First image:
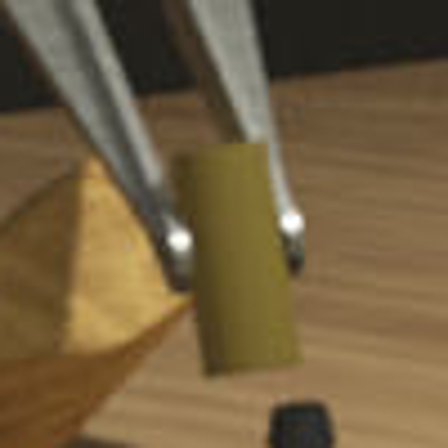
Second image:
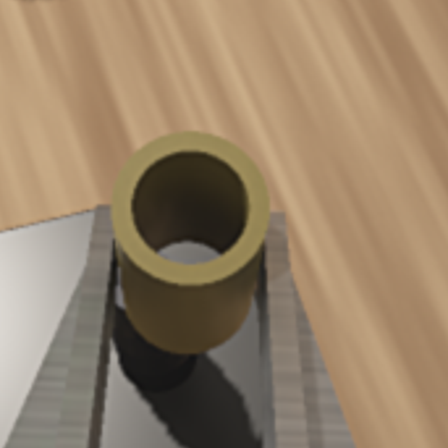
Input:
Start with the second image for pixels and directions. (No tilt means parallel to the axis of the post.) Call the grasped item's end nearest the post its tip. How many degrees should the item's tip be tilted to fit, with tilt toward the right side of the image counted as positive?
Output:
2.1°
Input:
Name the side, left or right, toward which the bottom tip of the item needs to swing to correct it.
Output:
right
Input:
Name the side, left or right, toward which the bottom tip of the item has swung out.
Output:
left
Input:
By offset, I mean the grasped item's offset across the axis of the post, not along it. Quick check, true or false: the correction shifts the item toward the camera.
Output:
False
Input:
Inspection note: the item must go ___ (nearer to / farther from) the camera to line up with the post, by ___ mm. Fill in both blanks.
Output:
Farther from, 4.4 mm
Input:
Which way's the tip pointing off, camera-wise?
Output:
Away from the camera.
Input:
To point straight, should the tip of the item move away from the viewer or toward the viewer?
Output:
toward
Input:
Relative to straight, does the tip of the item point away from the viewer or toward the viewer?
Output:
away
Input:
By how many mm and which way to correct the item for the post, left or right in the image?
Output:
4.8 mm left
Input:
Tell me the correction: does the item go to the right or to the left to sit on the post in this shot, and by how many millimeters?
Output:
To the left, 4.8 millimeters
